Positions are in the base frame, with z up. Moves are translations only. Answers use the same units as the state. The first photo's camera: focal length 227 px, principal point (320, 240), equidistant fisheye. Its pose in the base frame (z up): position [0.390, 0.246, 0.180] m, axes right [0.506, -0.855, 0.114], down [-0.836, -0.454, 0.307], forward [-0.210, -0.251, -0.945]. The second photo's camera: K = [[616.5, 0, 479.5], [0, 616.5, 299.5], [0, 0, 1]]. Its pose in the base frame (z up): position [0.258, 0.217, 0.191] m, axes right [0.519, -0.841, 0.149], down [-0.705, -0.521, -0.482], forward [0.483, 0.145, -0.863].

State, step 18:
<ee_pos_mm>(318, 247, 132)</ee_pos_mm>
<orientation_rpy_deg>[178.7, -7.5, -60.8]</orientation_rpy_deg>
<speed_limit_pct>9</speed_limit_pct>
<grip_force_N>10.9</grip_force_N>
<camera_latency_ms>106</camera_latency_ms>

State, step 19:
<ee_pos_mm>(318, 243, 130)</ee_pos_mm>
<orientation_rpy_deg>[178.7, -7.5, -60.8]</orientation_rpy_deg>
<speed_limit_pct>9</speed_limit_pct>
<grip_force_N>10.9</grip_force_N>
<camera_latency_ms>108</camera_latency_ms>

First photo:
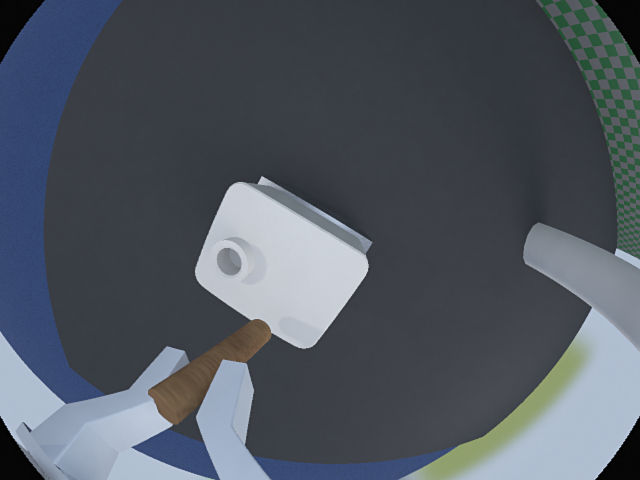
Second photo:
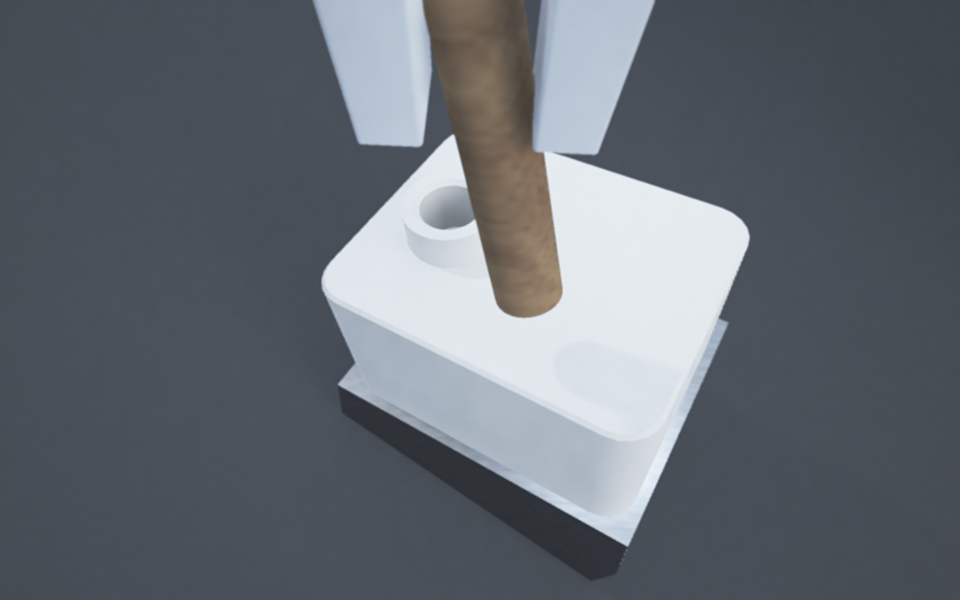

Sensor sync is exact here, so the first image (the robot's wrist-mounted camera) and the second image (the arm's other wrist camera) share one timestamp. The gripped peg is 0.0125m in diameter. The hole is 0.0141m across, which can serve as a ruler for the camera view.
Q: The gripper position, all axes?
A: (318, 243, 130)
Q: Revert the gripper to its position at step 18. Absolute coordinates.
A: (318, 247, 132)
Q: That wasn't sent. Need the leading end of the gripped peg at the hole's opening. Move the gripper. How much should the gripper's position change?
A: (19, 27, -15)
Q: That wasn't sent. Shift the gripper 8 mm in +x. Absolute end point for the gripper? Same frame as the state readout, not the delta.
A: (326, 243, 130)
